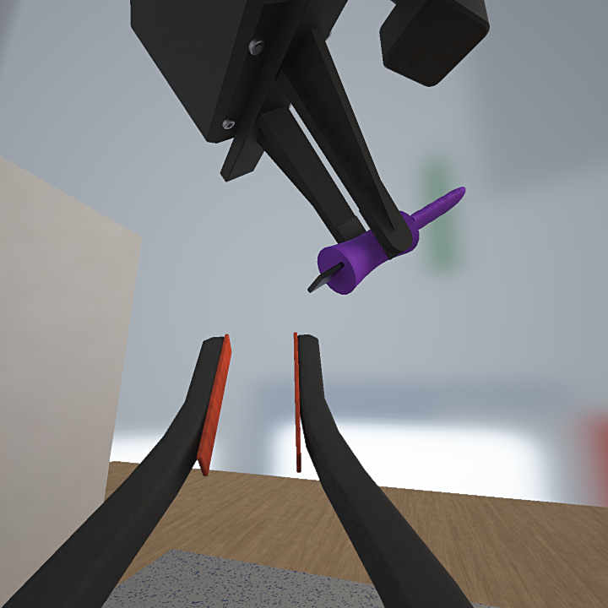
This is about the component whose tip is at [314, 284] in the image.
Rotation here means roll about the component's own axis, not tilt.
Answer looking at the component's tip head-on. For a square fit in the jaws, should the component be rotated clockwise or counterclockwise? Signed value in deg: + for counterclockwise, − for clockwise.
-11
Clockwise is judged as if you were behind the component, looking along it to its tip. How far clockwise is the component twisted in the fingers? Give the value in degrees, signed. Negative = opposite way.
11
